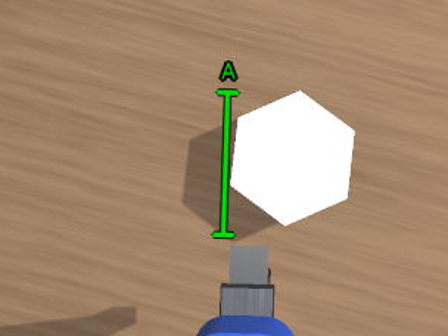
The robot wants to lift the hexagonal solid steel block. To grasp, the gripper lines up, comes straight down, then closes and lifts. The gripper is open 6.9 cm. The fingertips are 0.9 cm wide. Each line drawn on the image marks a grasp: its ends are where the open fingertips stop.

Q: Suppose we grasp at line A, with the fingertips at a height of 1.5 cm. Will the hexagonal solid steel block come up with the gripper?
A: No.
